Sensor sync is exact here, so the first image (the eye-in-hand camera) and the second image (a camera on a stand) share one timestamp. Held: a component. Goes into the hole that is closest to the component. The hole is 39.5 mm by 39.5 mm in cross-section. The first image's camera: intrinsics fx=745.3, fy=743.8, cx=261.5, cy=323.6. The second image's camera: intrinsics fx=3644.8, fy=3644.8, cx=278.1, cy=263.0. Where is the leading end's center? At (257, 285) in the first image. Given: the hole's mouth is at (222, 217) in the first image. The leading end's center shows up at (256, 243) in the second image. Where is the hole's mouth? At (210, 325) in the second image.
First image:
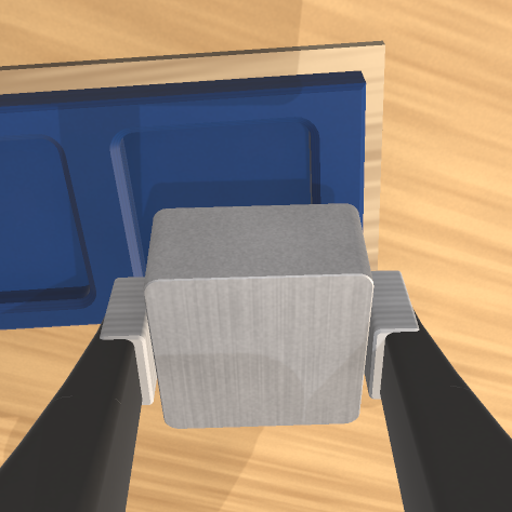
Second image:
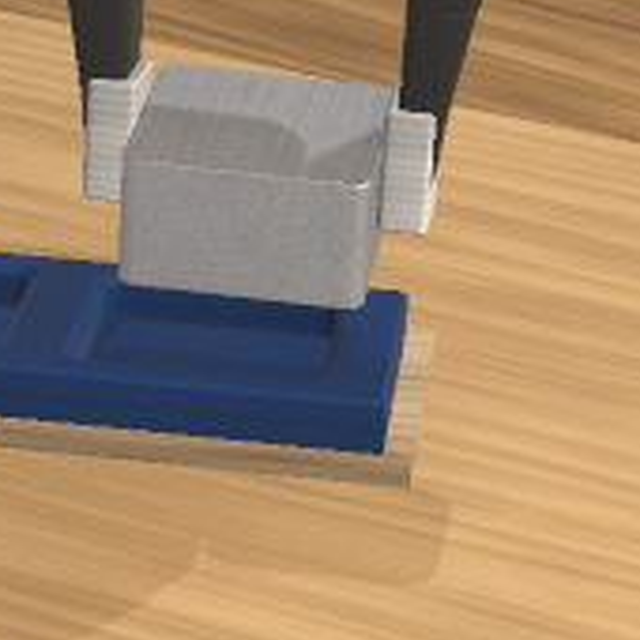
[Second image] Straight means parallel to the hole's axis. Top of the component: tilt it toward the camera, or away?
Away
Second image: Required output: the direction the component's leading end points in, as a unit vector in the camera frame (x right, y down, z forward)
[-0.06, 0.89, 0.44]
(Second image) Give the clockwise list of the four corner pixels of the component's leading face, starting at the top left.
(158, 180), (391, 206), (361, 312), (114, 283)
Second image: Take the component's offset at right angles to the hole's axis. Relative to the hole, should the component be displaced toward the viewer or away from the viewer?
Away from the viewer
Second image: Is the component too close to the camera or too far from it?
Too close
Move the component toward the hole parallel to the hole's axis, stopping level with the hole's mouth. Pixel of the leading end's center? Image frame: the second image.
(249, 344)
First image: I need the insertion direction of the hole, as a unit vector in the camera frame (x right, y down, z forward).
[-0.02, -0.58, 0.81]
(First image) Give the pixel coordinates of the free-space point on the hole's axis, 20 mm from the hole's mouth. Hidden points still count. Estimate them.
(219, 265)
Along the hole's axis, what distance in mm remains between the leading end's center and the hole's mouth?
17.1 mm
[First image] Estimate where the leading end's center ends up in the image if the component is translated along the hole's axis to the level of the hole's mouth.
(256, 243)
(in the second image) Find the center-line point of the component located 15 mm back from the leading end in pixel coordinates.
(261, 158)
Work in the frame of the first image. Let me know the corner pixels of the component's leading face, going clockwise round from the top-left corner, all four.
(151, 208), (359, 202), (347, 349), (172, 354)
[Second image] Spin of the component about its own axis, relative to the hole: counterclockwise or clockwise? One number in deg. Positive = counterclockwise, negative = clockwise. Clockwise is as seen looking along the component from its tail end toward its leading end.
-2.3
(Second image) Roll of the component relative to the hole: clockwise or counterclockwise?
clockwise
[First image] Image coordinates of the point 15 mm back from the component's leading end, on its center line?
(259, 335)
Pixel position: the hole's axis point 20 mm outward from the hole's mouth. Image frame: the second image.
(218, 209)
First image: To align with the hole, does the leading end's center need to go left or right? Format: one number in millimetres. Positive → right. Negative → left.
-7.7
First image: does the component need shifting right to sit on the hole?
no
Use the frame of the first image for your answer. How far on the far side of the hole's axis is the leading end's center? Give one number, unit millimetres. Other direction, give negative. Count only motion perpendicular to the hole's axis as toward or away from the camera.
6.3
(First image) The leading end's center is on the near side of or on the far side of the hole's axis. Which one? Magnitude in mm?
far side, 6.3 mm
